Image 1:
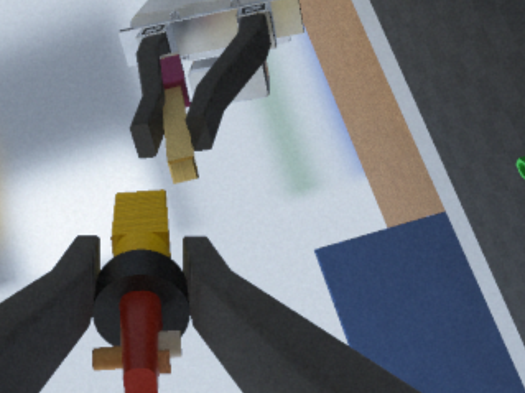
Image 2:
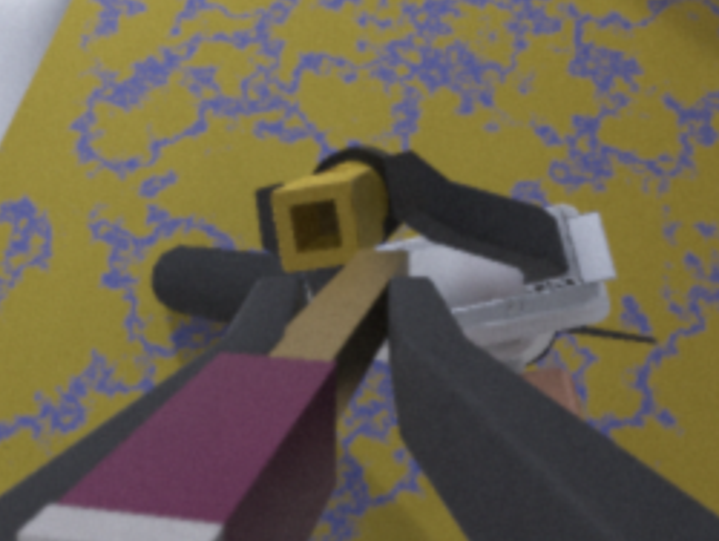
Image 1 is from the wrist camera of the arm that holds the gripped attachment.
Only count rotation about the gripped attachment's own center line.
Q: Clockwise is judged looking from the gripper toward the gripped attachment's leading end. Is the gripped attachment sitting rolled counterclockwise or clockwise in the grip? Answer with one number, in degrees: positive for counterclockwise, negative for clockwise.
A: 5
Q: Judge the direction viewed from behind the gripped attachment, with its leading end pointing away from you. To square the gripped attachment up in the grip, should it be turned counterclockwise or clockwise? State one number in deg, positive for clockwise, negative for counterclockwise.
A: 5
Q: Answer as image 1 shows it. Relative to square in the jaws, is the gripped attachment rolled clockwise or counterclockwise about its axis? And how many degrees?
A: 5 degrees counterclockwise
